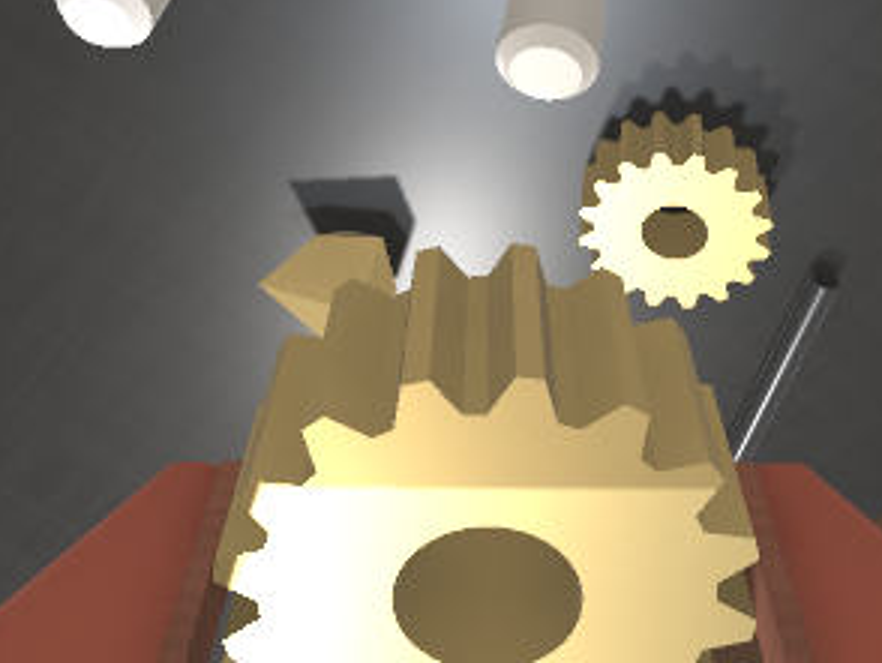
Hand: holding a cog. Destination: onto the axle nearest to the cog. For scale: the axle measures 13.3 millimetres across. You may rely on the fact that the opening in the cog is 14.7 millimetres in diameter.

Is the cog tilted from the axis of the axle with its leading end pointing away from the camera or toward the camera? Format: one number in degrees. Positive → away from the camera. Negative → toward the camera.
21

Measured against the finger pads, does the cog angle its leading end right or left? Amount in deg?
0°

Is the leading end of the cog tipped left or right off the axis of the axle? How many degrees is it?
left, 7°
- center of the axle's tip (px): (545, 74)
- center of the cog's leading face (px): (487, 439)
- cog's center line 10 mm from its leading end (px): (487, 532)
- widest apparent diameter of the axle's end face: 73 px
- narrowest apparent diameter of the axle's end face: 52 px
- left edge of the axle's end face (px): (509, 68)
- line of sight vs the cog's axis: 43°
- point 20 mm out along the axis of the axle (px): (525, 200)
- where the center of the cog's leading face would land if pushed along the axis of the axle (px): (544, 74)
